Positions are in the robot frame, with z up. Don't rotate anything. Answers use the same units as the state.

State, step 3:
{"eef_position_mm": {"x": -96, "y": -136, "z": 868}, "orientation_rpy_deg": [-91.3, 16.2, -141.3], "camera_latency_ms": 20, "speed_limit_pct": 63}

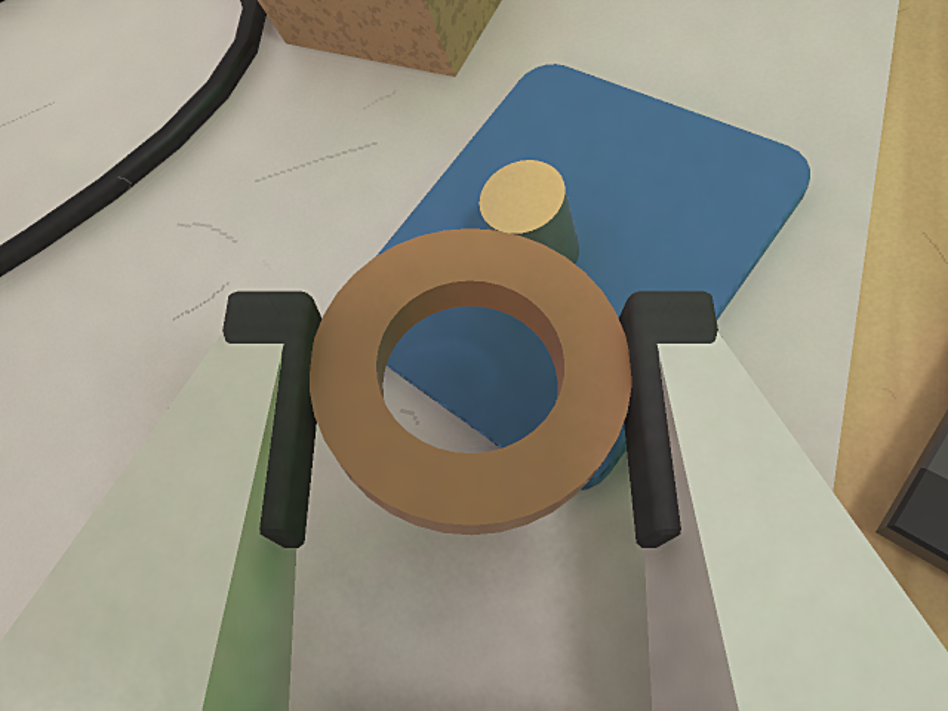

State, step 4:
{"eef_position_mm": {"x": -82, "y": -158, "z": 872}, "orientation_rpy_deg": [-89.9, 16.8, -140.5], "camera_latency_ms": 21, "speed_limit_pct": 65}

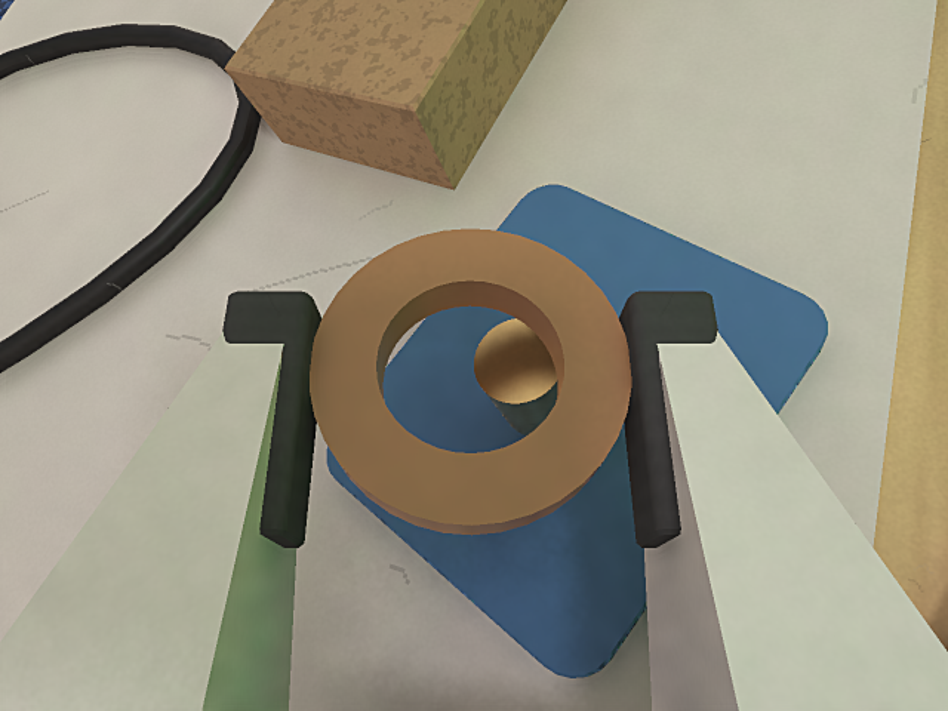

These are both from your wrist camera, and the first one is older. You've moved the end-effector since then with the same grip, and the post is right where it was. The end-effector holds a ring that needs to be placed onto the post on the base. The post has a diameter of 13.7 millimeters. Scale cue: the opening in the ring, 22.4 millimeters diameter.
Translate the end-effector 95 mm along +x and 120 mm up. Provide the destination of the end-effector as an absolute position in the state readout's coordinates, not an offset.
{"x": 13, "y": -158, "z": 992}
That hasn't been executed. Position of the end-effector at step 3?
{"x": -96, "y": -136, "z": 868}
